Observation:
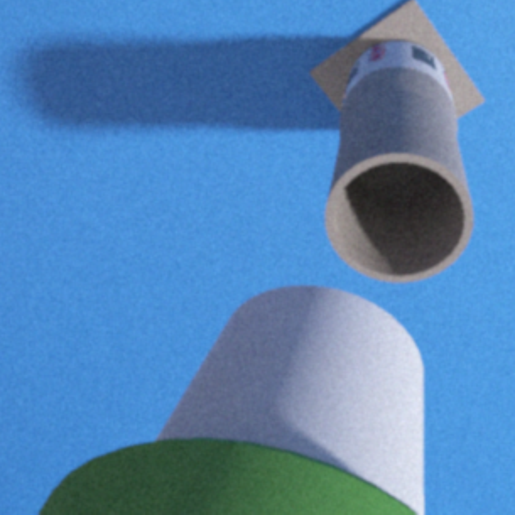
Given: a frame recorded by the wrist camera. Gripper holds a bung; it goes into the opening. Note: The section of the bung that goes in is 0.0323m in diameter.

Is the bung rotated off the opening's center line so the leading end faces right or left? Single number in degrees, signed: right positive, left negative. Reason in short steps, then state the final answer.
Leading end at (320, 365)
10 mm back along its center line: (302, 428)
If it were straight, that would be at (311, 424)
The difference has a component of 8.6 px left
At about 7.91 px/mm, that's 8.6 / 7.91 = 1.1 mm
Its back end leans asin(1.1 / 10) = 6° that way, so its leading end points right
=> +6

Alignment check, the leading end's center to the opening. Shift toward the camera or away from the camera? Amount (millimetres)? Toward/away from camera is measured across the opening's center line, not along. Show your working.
Leading end at (320, 365), opening at (399, 220)
Gap along the axis ≈ 63.6 mm
Pushed straight in, it lands at (351, 165)
Its miss has a component of 52.4 px toward the camera
Scale that way ≈ 3.62 px/mm
Offset = 52.4 / 3.62 = 14.5 mm
=> 14.5 mm away

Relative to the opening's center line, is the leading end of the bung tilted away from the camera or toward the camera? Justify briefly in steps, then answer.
Leading end at (320, 365)
10 mm back along its center line: (302, 428)
If it were straight, that would be at (311, 424)
The difference has a component of 5.1 px away from the camera
At about 5.88 px/mm, that's 5.1 / 5.88 = 0.9 mm
Its back end leans asin(0.9 / 10) = 5° that way, so its leading end points toward the camera
=> toward

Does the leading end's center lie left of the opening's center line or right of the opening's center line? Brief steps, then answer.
Leading end at (320, 365), opening at (399, 220)
Gap along the axis ≈ 63.6 mm
Pushed straight in, it lands at (351, 165)
Its miss has a component of 51.3 px left
Scale that way ≈ 4.1 px/mm
Offset = 51.3 / 4.1 = 12.5 mm
=> left

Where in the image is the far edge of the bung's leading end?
(320, 433)

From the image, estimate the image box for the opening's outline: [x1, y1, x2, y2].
[333, 161, 464, 275]
